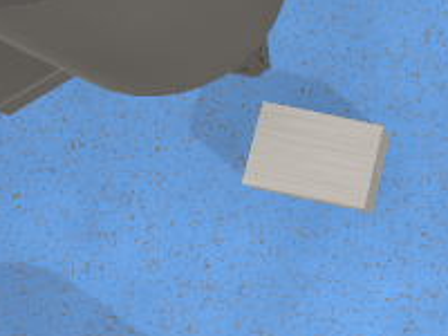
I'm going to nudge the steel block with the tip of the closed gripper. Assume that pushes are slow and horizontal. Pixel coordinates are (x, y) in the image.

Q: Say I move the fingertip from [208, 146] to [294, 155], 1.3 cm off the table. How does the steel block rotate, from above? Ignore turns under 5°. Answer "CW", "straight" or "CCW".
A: straight
